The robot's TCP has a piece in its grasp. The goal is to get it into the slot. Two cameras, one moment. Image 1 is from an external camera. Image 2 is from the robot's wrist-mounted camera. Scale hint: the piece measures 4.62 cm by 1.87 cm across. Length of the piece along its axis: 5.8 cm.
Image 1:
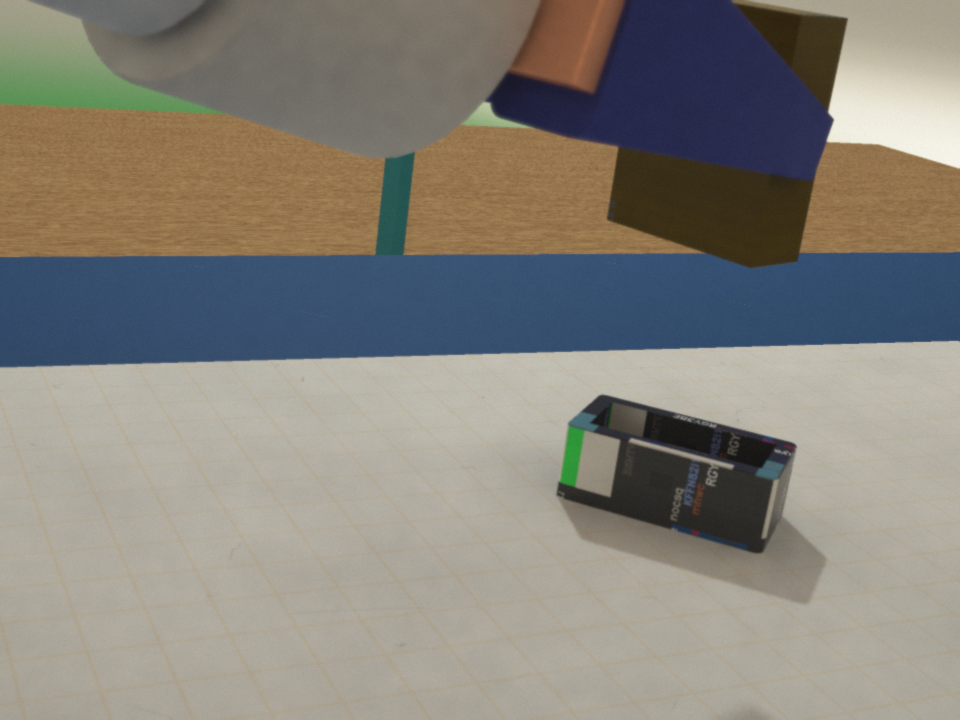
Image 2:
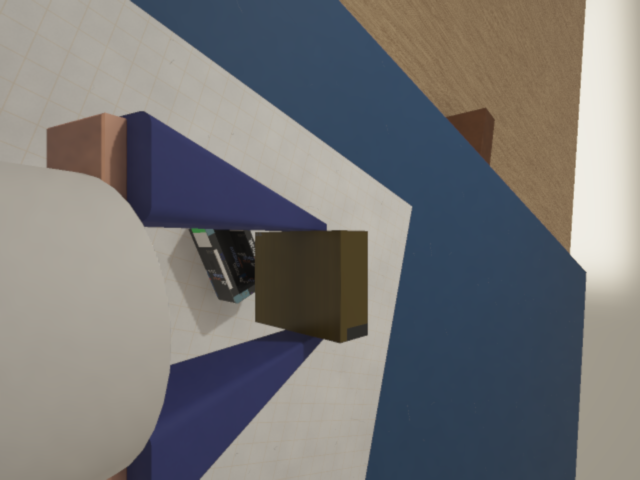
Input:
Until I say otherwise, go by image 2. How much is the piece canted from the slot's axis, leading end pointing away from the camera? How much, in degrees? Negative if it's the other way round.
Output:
0.0
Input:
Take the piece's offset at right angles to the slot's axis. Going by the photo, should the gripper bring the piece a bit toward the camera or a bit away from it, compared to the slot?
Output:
A bit away from the camera, 20 mm.
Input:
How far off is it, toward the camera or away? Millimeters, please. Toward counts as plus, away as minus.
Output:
+20 mm
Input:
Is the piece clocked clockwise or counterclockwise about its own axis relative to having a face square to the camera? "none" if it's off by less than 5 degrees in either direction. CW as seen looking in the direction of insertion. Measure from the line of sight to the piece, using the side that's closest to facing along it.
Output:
counterclockwise
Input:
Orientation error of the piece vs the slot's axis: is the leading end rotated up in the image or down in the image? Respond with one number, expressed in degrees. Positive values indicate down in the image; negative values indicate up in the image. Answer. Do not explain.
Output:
0.0
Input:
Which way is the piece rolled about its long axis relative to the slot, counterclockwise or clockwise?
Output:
clockwise
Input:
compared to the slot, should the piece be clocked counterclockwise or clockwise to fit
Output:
counterclockwise
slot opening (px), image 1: [683, 433]
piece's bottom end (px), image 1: [699, 240]
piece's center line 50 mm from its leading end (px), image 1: [736, 38]
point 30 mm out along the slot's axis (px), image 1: [702, 331]
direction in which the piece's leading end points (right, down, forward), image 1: [-0.13, 0.94, 0.32]
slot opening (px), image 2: [239, 255]
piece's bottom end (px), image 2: [269, 275]
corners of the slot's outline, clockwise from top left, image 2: [212, 228], [238, 216], [262, 279], [239, 294]
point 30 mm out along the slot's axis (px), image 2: [266, 256]
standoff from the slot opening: 59 mm
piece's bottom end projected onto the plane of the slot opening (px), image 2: [211, 269]
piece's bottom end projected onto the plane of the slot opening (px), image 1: [659, 458]
